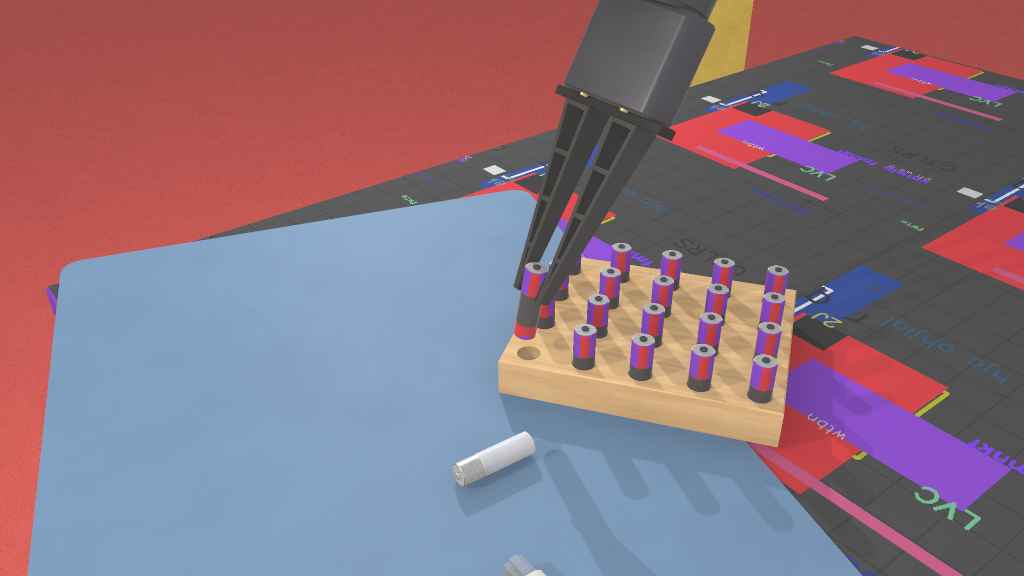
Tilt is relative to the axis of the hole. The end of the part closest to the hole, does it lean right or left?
It leans left.

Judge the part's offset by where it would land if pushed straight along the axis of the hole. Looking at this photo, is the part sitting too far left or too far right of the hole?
It's sitting too far left.

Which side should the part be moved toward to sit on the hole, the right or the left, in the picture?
right

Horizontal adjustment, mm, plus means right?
2.7 mm
